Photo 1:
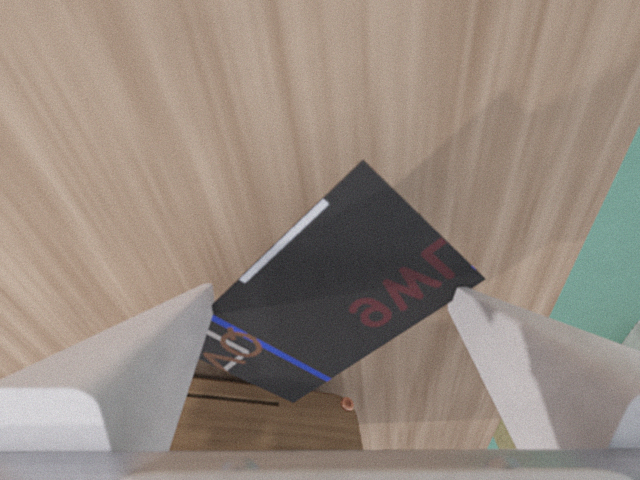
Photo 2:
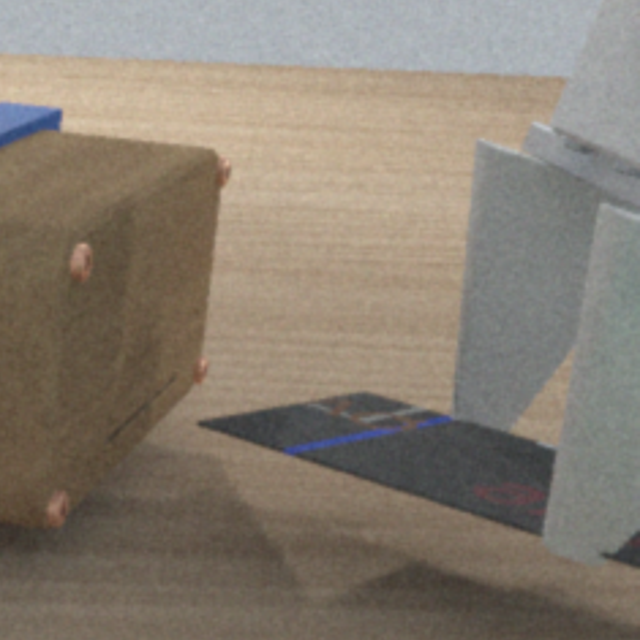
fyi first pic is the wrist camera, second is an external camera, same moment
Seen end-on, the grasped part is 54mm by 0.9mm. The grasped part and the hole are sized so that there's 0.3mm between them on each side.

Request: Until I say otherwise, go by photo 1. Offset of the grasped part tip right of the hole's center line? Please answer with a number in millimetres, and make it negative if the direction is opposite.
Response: +5.1
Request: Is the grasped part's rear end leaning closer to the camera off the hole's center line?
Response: No
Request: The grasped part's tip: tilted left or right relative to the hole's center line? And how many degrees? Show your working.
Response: Tip at (237, 376)
50 mm back along its center line: (334, 301)
If it were straight, that would be at (271, 279)
The difference has a component of 69.1 px right
At about 3.39 px/mm, that's 69.1 / 3.39 = 20.4 mm
Its rear end leans asin(20.4 / 50) = 24° that way, so its tip points left
Answer: Left, 24°
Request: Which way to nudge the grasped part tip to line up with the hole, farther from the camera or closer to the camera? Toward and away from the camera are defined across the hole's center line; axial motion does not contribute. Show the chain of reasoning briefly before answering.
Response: Photo 1: tip at (237, 376), hole at (216, 397)
Photo 2: tip at (283, 407), hole at (143, 409)
Let g be the gap along the axis, d the offset away from photo 1's camera, and s the offset to the right in photo 1
s ≈ 5.1 mm
In photo 1 it looks 8.0 mm out along the axis: 0.46 g + 0.89 d - 0.03 s = 8.0
In photo 2 it looks 25.9 mm out along the axis: 0.98 g + 0.03 d - 0.22 s = 25.9
Solving: g = 27.7 mm, d = -5.2 mm
Answer: Farther
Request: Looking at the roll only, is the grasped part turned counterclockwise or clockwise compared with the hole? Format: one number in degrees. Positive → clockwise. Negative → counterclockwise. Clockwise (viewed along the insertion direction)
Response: +3
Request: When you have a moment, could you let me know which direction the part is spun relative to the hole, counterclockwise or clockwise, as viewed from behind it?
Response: Clockwise
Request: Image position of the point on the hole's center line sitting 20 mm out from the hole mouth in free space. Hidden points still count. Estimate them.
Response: (224, 371)
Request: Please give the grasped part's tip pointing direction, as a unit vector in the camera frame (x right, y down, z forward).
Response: [-0.68, 0.63, 0.38]
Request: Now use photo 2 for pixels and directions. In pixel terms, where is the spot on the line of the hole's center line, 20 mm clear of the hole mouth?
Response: (243, 425)
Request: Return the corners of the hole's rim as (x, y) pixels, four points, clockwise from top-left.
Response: (107, 440), (176, 375), (175, 382), (106, 447)
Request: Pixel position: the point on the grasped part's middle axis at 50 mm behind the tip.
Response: (521, 480)
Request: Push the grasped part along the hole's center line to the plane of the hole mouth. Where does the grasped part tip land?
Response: (141, 385)
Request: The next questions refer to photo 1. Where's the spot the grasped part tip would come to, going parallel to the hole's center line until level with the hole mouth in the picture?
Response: (224, 412)
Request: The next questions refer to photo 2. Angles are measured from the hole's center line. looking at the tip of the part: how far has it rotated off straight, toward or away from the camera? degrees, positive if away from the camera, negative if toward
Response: +24°
